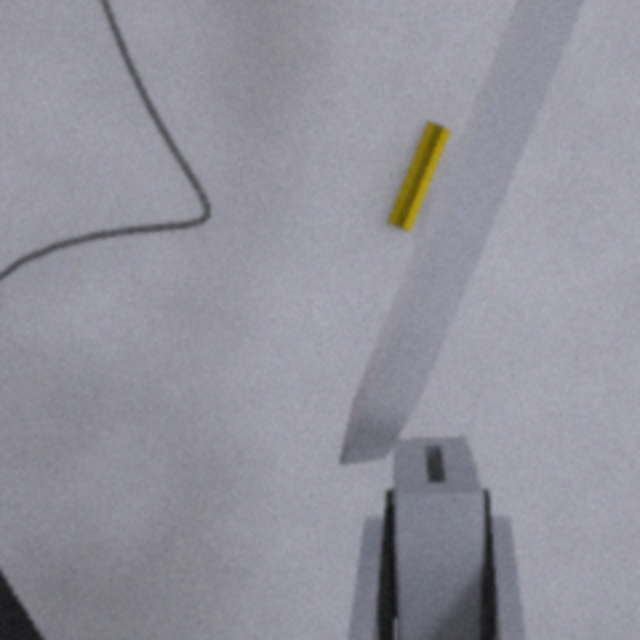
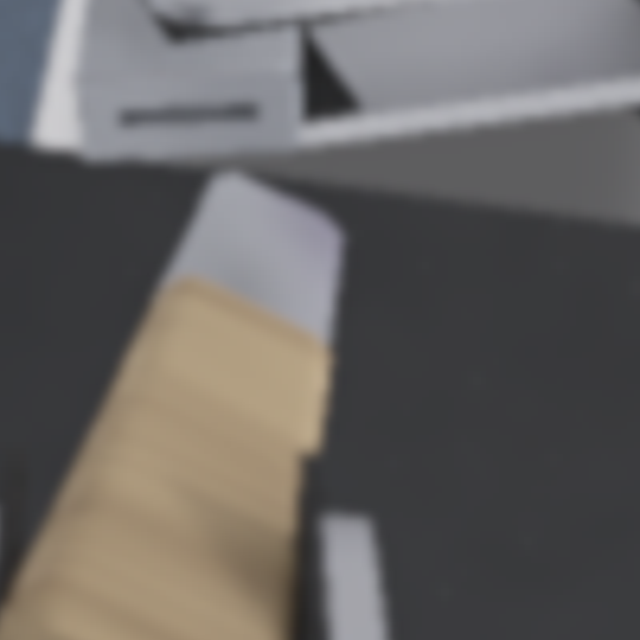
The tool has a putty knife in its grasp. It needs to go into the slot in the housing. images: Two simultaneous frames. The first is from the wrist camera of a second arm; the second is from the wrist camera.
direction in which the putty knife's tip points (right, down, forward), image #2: [0.20, -0.15, 0.97]

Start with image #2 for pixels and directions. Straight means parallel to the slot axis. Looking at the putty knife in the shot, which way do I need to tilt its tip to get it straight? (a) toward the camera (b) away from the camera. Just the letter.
a
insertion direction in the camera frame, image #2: [0.12, -0.53, 0.84]
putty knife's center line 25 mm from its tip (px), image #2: [267, 242]
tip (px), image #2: [280, 198]
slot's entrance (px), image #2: [188, 114]
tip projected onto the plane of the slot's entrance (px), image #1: [364, 489]
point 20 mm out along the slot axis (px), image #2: [183, 213]
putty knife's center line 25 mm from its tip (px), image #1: [439, 277]

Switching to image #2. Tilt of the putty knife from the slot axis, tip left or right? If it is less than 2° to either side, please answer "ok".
right

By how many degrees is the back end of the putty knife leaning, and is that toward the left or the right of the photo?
4°, toward the left.
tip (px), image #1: [363, 460]
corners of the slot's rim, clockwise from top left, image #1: [424, 445], [440, 445], [446, 482], [428, 483]

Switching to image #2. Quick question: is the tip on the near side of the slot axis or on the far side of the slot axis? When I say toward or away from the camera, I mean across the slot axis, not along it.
far side
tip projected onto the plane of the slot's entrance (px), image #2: [279, 179]

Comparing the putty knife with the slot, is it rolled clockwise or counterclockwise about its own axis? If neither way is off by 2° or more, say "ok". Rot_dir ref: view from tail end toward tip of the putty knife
clockwise

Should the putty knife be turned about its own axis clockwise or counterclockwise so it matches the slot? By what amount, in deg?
28° counterclockwise
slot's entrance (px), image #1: [435, 463]
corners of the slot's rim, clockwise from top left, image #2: [115, 109], [259, 102], [260, 120], [117, 127]
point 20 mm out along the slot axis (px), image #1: [432, 320]
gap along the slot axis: 3.9 mm
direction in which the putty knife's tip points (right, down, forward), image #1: [-0.37, 0.91, 0.17]

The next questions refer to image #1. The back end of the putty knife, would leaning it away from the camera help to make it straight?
No

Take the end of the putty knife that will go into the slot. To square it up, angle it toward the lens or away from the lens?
Away from the lens
